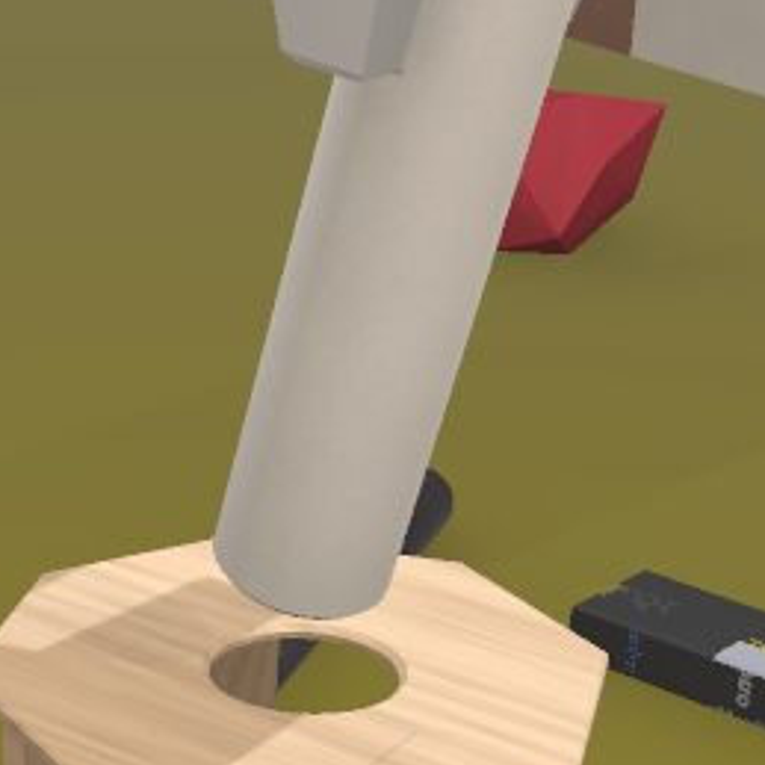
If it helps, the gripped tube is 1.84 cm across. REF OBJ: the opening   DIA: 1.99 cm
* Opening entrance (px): [304, 666]
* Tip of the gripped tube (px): [299, 568]
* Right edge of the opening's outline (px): [400, 672]
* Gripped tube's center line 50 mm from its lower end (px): [424, 136]
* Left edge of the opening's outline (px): [209, 661]
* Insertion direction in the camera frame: [-0.01, 0.92, 0.39]
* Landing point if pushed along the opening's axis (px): [294, 670]
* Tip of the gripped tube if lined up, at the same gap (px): [309, 564]
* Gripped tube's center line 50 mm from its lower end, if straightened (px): [323, 84]
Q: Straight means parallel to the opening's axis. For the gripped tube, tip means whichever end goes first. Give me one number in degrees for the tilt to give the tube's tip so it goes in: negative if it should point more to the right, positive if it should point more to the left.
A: -11°
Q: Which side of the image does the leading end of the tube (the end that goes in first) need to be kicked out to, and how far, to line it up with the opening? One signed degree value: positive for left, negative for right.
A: -11°
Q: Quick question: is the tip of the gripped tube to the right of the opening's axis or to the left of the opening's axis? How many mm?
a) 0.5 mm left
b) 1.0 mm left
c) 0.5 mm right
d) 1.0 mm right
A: b
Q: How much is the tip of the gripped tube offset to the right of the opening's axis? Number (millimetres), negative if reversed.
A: -1.0
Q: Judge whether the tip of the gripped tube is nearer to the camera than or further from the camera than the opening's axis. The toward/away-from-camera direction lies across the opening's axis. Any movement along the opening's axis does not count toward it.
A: Nearer
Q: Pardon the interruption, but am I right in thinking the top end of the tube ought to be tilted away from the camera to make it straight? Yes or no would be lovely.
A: Yes
